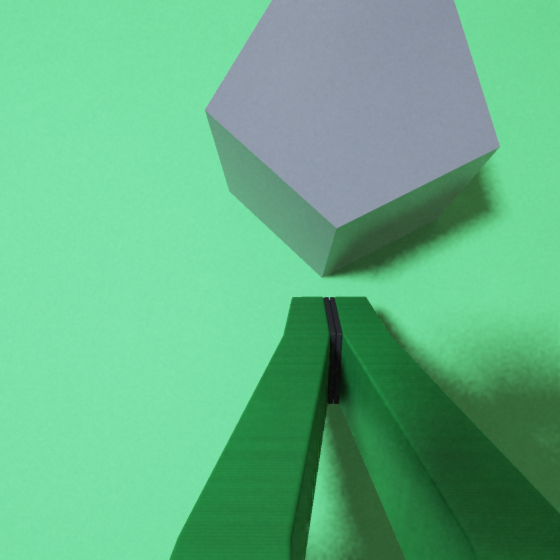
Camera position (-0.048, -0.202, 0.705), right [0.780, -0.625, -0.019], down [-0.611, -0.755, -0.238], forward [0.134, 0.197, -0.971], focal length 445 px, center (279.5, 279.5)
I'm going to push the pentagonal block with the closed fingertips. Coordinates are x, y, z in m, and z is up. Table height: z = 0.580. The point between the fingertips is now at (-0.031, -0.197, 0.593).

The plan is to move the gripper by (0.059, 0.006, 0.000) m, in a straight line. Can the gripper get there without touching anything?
No
